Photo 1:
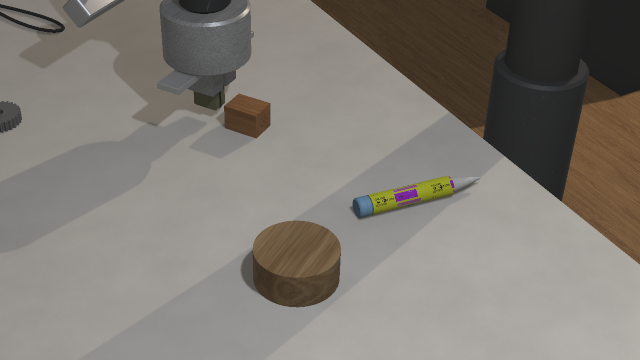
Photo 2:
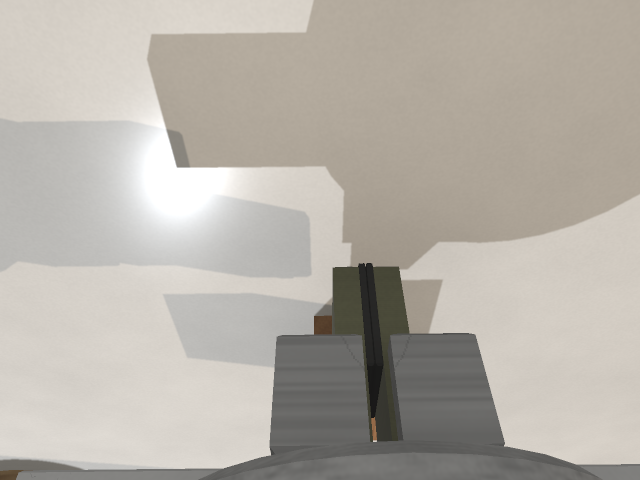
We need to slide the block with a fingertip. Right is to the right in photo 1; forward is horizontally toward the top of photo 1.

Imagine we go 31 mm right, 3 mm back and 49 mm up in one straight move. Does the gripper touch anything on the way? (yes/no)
no
